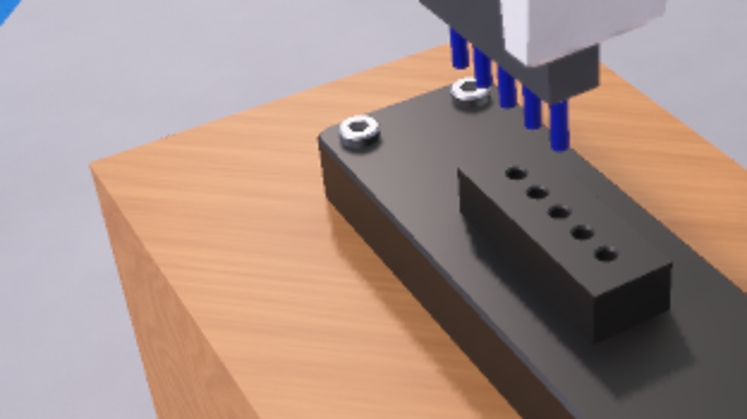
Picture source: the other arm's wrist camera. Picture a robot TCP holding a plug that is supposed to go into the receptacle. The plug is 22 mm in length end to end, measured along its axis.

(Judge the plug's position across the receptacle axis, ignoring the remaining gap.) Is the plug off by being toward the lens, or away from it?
Toward the lens, 10 mm.
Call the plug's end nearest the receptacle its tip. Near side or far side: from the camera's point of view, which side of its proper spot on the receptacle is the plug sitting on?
Near side
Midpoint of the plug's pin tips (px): (508, 103)
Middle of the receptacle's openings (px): (559, 211)
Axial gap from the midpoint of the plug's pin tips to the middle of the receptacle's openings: 23 mm
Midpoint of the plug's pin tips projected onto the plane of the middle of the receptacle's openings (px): (514, 263)
